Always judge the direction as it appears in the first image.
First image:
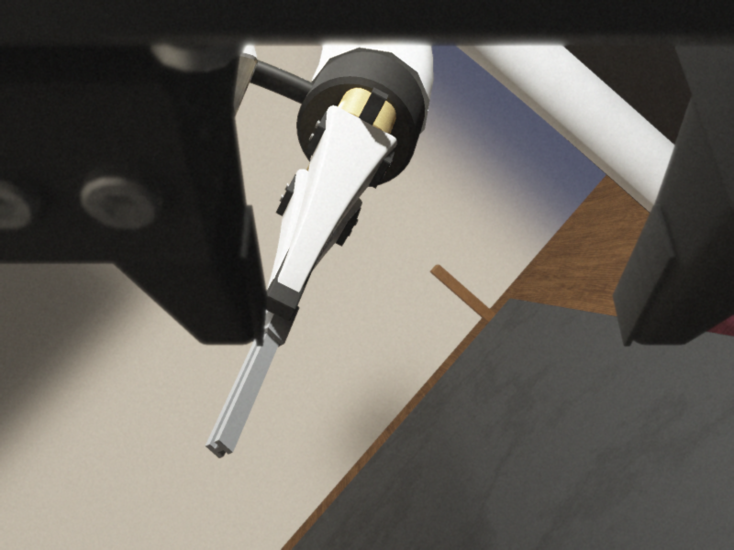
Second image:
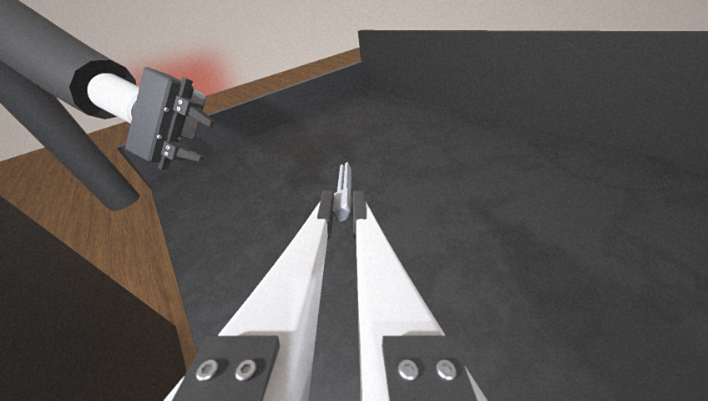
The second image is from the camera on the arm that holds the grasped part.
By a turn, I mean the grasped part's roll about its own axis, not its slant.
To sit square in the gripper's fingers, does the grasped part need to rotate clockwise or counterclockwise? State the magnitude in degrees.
counterclockwise, 25.2°
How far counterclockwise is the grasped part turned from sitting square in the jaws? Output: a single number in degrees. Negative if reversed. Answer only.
-25.2
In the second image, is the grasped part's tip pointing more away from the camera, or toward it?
away
